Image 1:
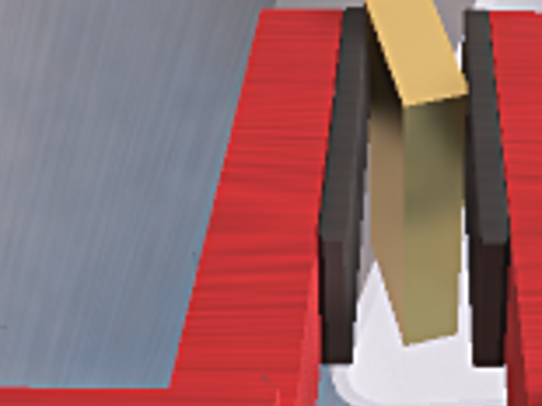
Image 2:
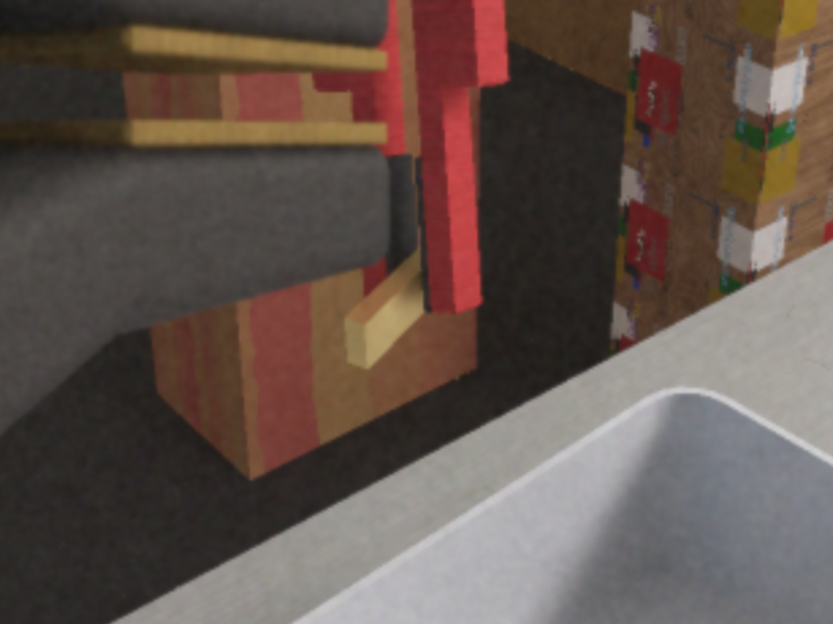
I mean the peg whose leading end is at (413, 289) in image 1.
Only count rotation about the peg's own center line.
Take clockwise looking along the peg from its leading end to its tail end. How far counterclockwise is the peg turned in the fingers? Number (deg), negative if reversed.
-16
